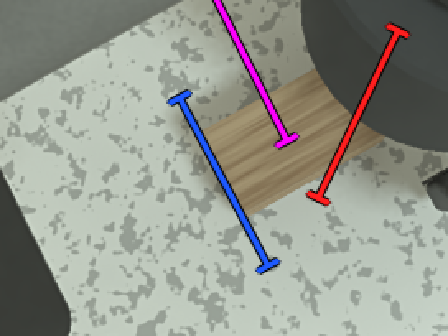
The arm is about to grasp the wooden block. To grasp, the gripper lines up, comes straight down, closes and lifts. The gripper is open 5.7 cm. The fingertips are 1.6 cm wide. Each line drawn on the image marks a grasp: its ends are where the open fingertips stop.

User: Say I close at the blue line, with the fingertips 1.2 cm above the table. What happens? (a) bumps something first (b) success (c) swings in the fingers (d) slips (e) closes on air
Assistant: b
